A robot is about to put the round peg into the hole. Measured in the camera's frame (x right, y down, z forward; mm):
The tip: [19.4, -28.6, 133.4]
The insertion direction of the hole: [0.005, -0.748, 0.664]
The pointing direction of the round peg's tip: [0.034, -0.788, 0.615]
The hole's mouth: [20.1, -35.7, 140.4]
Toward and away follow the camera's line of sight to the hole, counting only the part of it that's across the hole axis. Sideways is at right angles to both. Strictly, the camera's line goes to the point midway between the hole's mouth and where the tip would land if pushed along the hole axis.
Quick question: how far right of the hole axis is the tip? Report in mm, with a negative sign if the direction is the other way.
-0.5

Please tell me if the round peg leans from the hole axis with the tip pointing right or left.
right

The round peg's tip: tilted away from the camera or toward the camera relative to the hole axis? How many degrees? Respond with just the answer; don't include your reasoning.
toward, 3°
